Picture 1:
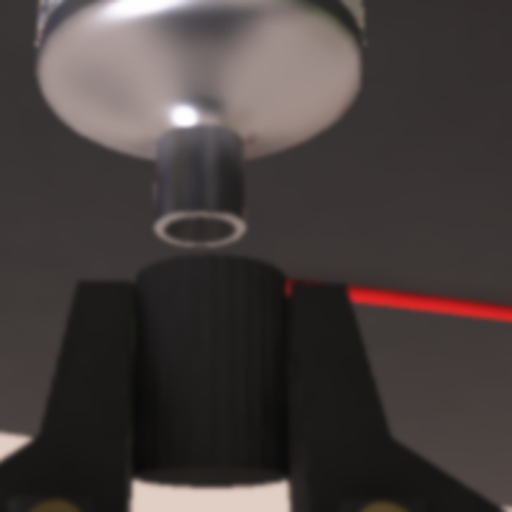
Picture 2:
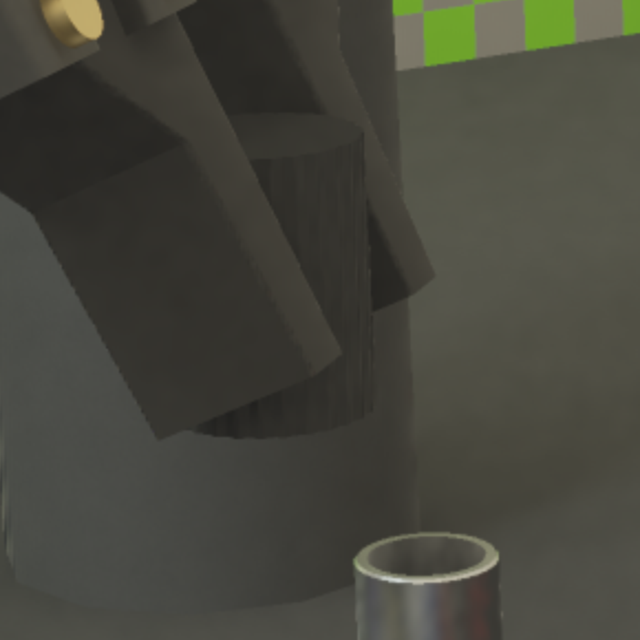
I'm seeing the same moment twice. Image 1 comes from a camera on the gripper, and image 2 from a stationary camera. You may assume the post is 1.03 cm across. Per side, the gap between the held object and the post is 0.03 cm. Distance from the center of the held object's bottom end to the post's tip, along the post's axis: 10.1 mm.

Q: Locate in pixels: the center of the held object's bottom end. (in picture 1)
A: x=210, y=280
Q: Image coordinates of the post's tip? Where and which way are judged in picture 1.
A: x=200, y=230
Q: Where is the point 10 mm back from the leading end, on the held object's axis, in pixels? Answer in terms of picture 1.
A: x=210, y=377
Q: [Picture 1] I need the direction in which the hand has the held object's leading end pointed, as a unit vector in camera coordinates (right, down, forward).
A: [0.01, -0.97, 0.26]
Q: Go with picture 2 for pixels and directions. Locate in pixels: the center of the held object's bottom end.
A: x=271, y=407
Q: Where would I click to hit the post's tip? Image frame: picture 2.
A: x=426, y=555
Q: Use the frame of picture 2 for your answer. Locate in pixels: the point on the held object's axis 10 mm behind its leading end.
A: x=263, y=271
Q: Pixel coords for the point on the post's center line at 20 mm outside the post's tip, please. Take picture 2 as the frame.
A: x=414, y=283
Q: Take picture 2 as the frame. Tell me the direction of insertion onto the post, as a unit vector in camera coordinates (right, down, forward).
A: [0.04, 0.96, 0.27]
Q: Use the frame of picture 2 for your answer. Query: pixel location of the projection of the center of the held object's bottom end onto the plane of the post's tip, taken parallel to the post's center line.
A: x=278, y=541
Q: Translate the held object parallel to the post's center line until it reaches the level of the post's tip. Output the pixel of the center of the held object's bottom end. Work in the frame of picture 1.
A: x=210, y=187
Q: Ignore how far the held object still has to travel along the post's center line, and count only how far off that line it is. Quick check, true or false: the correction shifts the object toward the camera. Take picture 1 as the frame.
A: False
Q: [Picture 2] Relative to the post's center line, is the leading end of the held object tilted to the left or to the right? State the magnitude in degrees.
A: 0.0°
